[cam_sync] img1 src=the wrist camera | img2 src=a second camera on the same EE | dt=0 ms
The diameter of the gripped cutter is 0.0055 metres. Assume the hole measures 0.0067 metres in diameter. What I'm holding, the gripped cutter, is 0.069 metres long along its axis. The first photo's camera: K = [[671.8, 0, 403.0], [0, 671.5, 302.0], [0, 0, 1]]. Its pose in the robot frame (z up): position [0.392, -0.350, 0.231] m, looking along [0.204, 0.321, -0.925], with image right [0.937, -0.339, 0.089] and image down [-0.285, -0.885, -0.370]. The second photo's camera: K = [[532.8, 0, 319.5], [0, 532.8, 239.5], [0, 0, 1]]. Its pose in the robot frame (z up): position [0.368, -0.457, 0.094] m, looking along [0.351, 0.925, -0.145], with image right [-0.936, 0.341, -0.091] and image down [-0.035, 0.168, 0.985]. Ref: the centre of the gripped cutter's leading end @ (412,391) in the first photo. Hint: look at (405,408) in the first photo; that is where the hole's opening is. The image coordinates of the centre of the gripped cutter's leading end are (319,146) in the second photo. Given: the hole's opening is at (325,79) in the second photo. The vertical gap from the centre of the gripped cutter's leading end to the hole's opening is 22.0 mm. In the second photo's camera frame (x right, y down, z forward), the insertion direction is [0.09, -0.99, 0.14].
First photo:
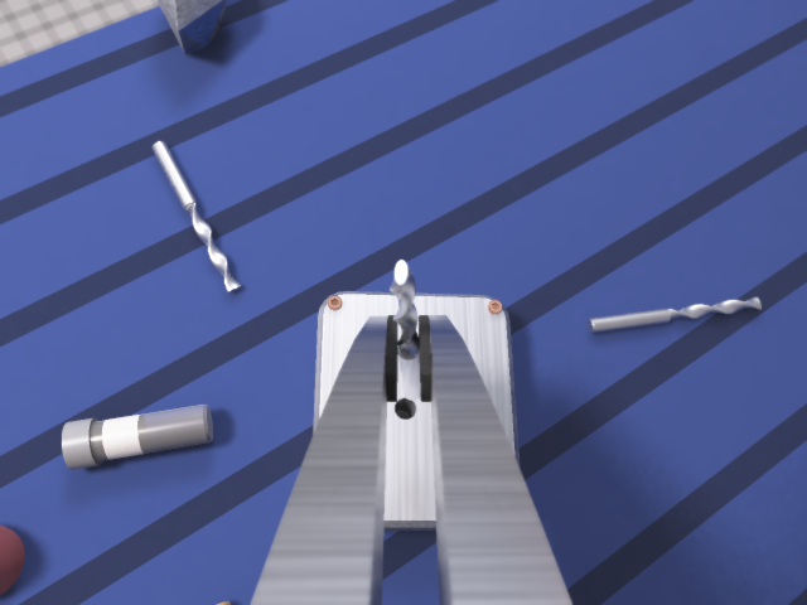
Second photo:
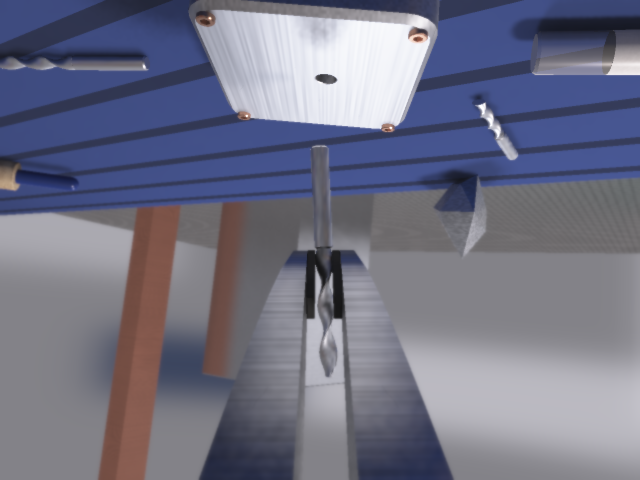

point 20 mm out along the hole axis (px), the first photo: (411,393)
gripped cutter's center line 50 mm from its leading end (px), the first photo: (405,315)
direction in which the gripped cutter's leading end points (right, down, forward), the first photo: [0.05, 0.46, 0.89]
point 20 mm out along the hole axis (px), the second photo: (320,140)
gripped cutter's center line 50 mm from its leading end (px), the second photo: (326,311)
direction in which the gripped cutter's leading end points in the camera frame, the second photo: [-0.04, -1.00, 0.05]
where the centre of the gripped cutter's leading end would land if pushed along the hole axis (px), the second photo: (325,79)
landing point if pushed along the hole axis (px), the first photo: (405,408)
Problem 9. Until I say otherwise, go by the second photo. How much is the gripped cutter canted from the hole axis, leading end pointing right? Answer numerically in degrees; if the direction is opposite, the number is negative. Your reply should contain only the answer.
-7.9
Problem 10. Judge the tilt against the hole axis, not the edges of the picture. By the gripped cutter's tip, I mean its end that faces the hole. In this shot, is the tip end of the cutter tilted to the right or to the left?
It's tilted to the left.
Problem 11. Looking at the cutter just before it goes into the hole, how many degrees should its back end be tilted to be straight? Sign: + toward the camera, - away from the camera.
+5.5°
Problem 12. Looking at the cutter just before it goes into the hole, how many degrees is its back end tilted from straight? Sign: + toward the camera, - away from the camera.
-5.5°
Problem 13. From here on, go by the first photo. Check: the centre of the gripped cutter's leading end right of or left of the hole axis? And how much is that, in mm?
right, 0.1 mm
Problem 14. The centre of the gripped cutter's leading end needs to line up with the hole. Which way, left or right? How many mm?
left, 0.1 mm
